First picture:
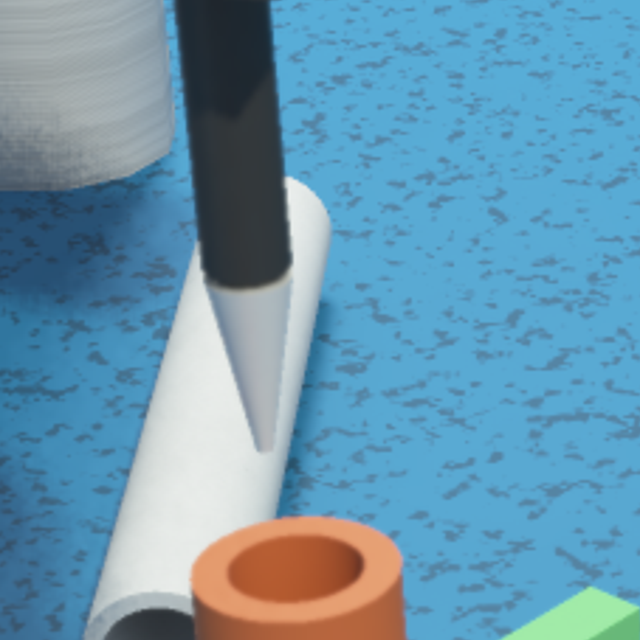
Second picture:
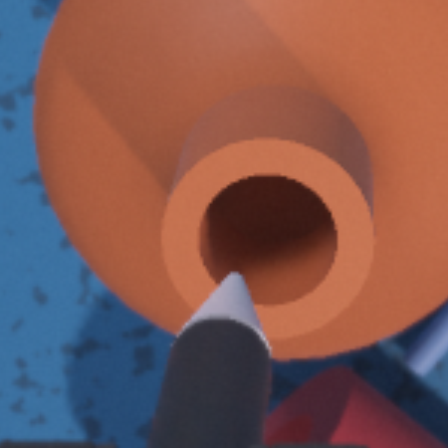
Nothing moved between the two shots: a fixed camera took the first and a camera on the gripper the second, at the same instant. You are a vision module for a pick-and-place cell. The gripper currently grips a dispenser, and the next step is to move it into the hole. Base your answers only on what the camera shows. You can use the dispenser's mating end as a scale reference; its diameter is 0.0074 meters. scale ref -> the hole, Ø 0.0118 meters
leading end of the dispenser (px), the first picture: [264, 449]
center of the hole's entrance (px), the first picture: [296, 568]
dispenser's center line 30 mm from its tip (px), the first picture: [233, 120]
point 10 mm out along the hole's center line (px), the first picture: [287, 466]
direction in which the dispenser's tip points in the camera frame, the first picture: [-0.01, 0.87, 0.49]
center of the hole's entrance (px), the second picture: [267, 240]
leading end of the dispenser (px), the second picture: [234, 281]
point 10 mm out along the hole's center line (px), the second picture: [262, 282]
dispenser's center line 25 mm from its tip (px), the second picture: [212, 410]
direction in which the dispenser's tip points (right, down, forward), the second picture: [0.01, -0.32, 0.95]
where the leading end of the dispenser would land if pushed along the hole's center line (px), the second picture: [242, 235]
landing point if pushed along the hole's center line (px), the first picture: [275, 562]
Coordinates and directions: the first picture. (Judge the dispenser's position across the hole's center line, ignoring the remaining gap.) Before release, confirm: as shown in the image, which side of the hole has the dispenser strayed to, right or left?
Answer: Left
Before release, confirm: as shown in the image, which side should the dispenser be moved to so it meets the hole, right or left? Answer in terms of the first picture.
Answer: Right
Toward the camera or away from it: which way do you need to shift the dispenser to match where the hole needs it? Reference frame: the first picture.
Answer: Toward
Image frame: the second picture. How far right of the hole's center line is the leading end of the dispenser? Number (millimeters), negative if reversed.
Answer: -2.2
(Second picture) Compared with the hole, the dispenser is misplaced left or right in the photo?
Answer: Left
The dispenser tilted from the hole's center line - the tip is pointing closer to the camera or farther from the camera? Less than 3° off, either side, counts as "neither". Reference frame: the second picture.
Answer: neither
